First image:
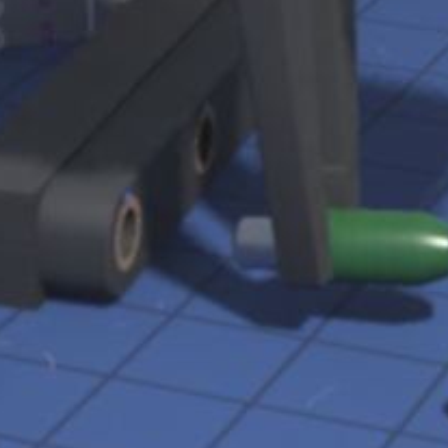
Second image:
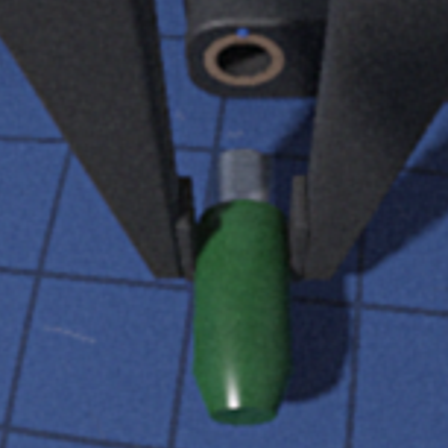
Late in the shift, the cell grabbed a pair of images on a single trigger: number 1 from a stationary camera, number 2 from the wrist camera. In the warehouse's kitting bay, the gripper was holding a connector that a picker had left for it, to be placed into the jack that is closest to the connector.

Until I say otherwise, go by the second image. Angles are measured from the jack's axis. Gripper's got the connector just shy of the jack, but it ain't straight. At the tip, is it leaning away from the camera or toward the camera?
Away
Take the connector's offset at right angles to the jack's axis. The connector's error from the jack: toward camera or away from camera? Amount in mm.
Toward camera, 0.9 mm.
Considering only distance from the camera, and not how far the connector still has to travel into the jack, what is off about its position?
It is too close to the camera
